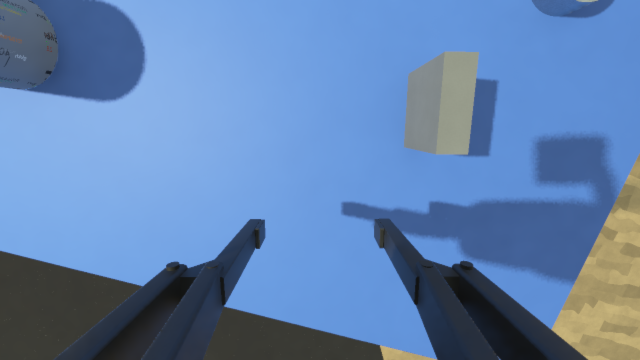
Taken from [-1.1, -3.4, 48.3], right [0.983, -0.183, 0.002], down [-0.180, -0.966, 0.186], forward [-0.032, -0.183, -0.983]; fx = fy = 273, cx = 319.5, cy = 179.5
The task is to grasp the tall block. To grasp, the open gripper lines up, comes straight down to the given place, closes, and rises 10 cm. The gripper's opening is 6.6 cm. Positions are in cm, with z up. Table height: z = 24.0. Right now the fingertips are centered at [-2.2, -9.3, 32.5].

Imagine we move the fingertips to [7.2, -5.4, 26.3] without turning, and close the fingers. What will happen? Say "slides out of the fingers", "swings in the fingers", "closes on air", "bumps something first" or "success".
success

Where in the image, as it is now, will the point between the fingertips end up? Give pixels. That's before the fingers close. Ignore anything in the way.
[427, 133]

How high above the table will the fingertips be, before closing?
2.3 cm

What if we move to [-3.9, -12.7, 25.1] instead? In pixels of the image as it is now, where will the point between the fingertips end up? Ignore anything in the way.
[308, 237]

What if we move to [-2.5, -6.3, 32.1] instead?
[304, 180]

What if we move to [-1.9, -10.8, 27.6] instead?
[326, 222]

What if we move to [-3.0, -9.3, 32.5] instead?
[306, 230]

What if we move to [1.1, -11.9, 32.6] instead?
[379, 259]

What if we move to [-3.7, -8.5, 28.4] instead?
[297, 201]

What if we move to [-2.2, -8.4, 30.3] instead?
[317, 204]
